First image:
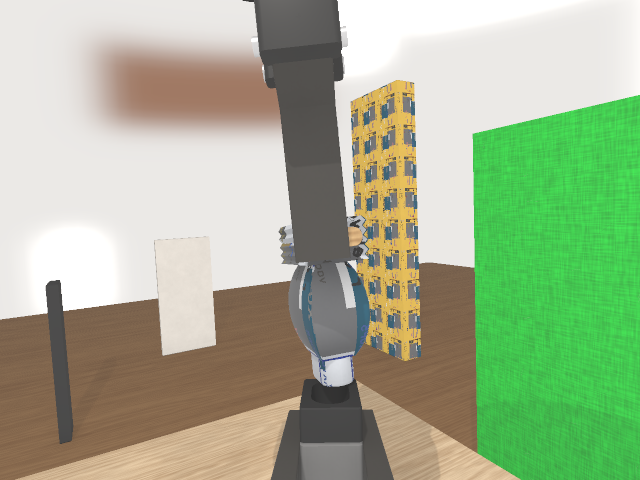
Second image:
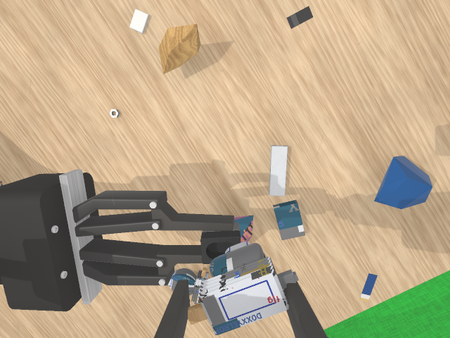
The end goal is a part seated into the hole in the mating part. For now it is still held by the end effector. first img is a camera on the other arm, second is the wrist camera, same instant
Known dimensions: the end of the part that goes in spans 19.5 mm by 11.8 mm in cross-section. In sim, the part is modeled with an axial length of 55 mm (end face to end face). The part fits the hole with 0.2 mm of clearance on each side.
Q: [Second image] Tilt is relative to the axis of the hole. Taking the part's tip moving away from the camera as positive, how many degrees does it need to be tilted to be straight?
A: -4.7°

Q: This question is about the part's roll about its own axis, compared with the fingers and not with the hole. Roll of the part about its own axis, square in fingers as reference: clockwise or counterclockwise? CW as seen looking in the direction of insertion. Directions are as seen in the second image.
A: Counterclockwise

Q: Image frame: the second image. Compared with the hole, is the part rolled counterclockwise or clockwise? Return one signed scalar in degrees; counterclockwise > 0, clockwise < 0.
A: 19.1

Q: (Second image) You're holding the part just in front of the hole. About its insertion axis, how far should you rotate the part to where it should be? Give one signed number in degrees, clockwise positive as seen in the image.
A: +19.1°

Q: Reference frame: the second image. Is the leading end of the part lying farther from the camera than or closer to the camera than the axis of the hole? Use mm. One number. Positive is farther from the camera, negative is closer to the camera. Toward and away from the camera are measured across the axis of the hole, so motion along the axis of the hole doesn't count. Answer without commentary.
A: 1.0

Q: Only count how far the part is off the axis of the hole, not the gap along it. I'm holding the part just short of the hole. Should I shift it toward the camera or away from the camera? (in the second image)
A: I should shift it toward the camera.

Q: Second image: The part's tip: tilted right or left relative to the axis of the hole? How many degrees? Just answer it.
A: 0.5° right
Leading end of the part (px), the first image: (333, 377)
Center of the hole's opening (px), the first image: (330, 391)
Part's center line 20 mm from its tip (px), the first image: (327, 320)
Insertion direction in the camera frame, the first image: [0.02, 1.00, -0.01]
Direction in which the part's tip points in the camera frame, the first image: [0.10, 0.99, -0.01]
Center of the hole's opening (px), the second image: (221, 250)
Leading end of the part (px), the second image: (239, 252)
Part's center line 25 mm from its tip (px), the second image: (241, 271)
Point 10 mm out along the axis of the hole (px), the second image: (221, 259)
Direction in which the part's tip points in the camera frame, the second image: [0.01, -0.14, 0.99]
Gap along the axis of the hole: 0.7 mm
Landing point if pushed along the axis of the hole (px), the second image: (239, 251)
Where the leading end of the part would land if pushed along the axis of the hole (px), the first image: (333, 379)

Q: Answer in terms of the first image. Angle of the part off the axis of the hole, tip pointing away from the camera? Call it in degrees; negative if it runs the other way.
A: 0.4

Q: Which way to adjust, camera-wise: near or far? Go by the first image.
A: Near.

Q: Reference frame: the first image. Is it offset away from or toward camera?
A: Away
